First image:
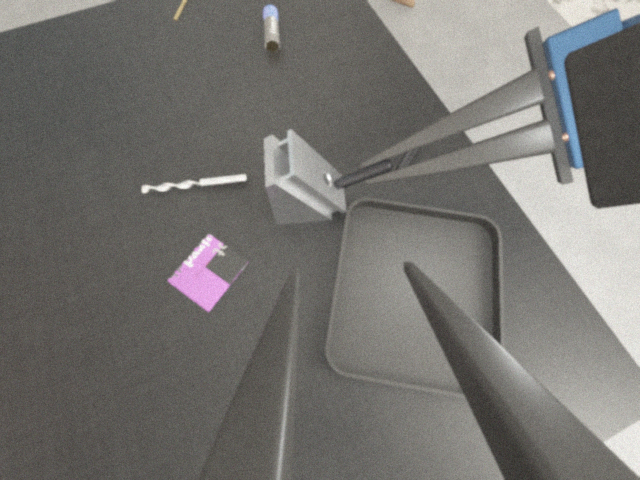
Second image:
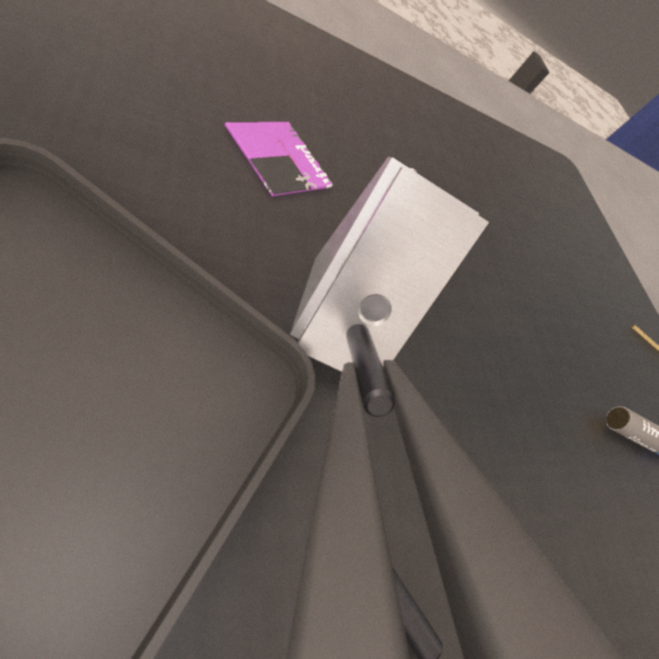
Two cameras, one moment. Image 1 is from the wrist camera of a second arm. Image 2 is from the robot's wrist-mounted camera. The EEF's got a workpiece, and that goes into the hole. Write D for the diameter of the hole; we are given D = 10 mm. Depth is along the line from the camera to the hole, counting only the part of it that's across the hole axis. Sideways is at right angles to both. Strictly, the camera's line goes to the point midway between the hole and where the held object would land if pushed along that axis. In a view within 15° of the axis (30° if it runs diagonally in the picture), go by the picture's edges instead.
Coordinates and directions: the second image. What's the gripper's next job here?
Move the workpiece 9 mm right and 6 mm closer to the camera. Then slide it straight in.
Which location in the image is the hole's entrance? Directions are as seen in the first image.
(327, 179)
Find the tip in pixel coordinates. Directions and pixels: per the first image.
(335, 185)
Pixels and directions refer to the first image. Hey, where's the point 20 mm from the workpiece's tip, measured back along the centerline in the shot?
(359, 176)
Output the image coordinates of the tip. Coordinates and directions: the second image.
(357, 333)
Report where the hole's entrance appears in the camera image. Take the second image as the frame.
(374, 310)
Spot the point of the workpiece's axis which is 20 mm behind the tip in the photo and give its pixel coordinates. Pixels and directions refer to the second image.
(365, 360)
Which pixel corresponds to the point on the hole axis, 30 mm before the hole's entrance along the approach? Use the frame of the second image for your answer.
(391, 348)
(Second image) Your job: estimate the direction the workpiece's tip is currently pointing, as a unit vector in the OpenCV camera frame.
[-0.07, -0.41, 0.91]
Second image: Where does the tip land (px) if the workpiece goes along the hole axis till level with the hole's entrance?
(357, 332)
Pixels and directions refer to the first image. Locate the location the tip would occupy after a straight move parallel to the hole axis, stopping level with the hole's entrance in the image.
(334, 185)
